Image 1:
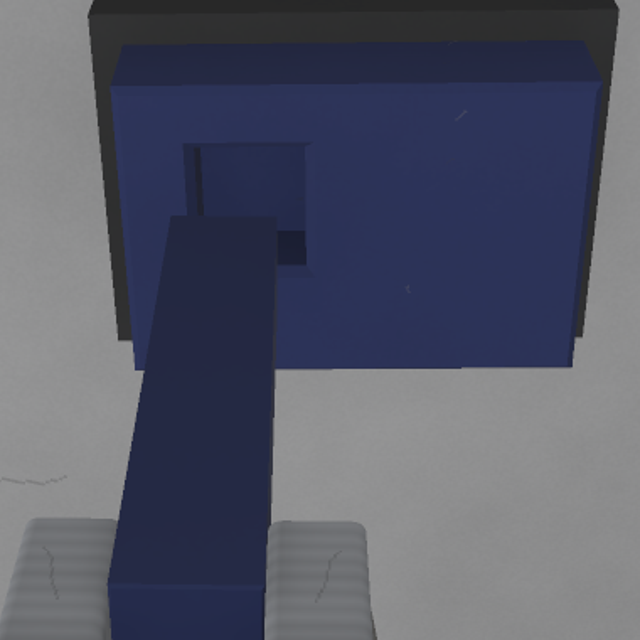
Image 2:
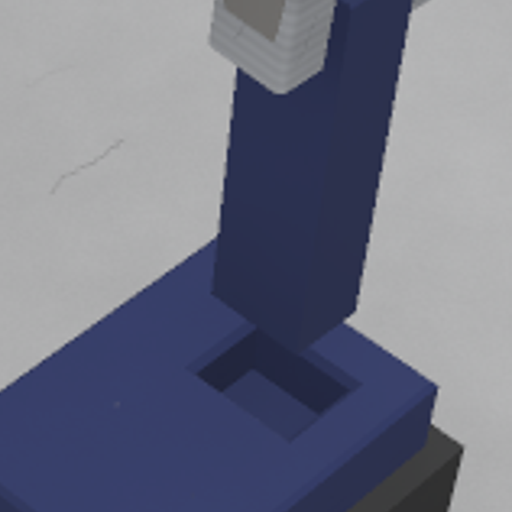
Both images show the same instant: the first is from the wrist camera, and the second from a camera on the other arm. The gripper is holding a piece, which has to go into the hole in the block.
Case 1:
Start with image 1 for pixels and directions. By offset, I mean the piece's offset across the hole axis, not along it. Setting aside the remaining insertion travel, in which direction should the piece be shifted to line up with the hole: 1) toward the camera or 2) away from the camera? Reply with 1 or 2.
1
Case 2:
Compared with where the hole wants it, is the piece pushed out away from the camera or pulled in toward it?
Pushed out
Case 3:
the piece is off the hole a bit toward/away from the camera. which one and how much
away, 2 mm
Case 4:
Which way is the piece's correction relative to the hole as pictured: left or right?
Right
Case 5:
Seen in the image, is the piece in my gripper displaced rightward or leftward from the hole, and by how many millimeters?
Leftward, 3 mm
